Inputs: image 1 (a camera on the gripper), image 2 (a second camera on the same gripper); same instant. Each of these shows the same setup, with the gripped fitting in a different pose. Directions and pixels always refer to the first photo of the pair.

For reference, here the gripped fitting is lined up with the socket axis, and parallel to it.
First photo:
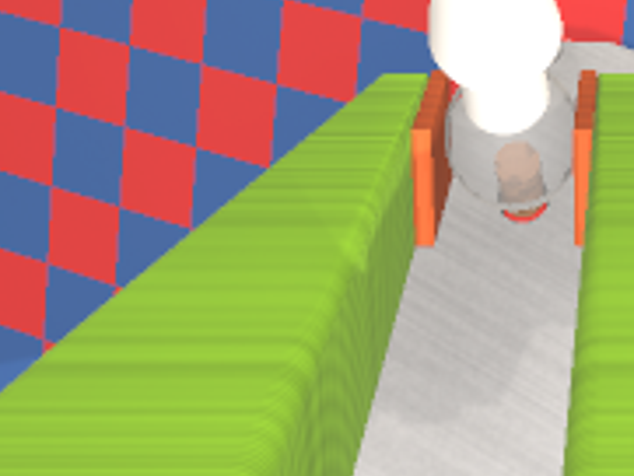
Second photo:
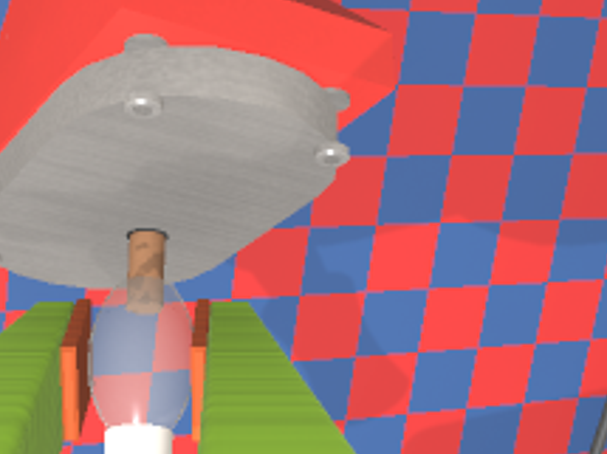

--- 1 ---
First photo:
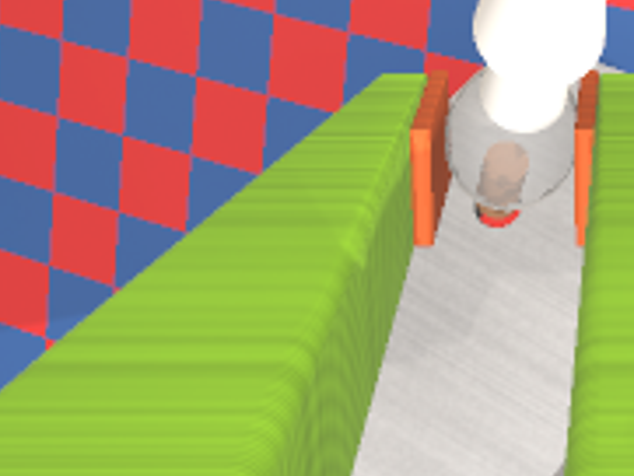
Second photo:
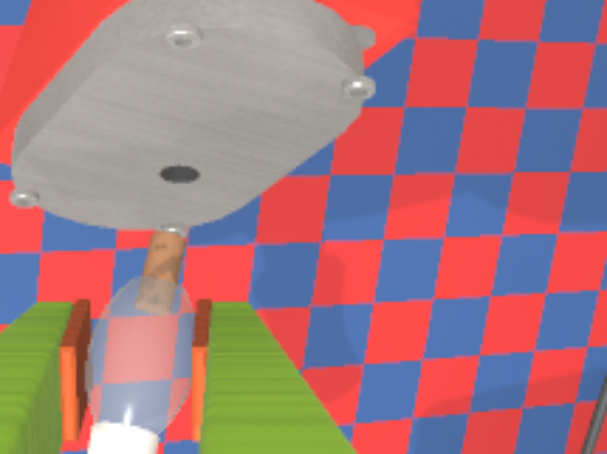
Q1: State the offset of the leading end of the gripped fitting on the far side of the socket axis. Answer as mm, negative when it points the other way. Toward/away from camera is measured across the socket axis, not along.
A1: -4.1

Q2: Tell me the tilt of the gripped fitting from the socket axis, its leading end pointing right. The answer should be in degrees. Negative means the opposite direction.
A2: -10

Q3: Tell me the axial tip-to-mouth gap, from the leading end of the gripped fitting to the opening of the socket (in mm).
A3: 11.6

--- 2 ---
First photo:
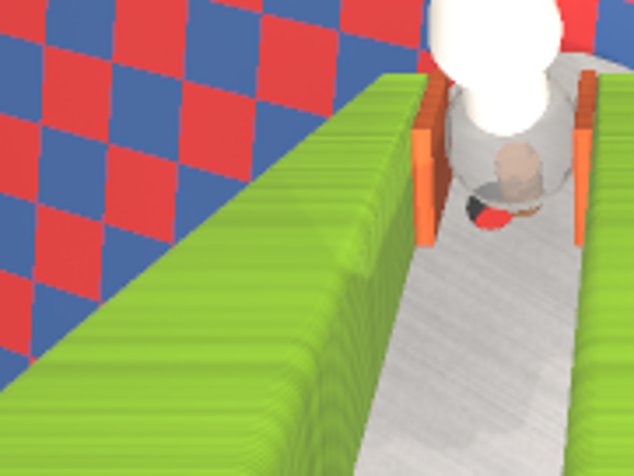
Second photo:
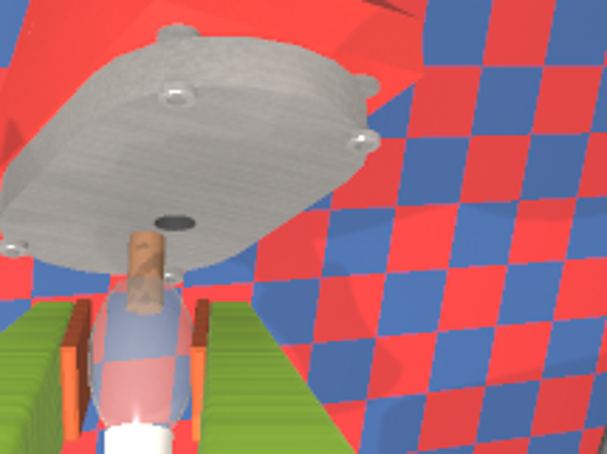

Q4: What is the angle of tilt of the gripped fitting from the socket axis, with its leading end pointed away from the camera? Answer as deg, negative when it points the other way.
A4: 1

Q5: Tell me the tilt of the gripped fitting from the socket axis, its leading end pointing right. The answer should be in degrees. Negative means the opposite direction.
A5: -1

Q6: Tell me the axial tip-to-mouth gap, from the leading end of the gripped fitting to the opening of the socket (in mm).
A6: 2.0
